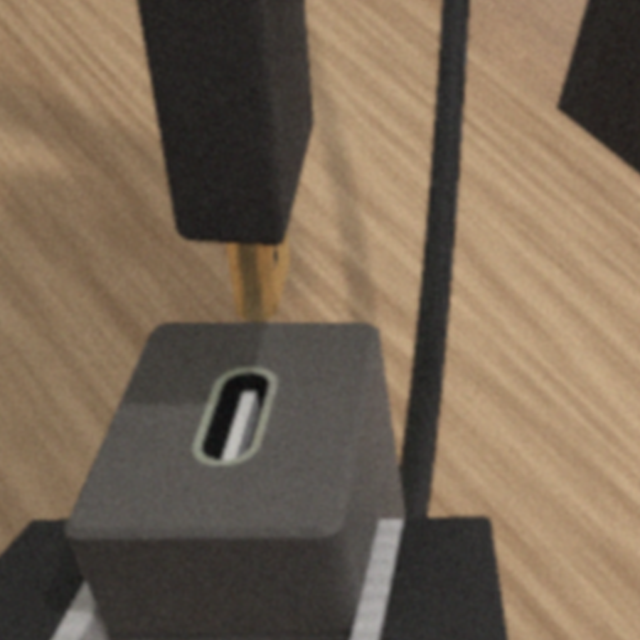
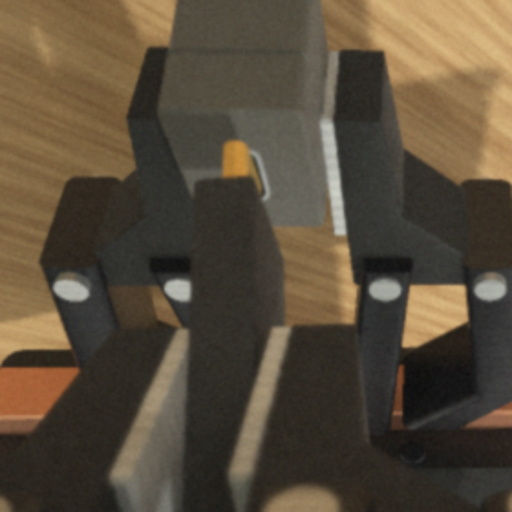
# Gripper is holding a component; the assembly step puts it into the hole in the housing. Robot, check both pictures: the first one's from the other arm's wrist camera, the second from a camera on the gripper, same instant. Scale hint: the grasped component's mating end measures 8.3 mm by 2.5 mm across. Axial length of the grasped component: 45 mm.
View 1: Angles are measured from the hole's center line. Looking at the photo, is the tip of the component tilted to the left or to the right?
To the left.
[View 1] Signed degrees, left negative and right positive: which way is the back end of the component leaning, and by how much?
+4°
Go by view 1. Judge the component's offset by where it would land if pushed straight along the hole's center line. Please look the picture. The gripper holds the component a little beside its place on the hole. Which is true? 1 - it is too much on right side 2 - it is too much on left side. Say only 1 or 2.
1
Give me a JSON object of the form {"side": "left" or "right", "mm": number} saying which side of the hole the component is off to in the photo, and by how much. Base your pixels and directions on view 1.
{"side": "right", "mm": 3.3}
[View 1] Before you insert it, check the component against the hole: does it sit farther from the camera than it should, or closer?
Farther
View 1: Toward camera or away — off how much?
6.6 mm away from the camera.
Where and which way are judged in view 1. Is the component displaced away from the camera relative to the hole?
Yes
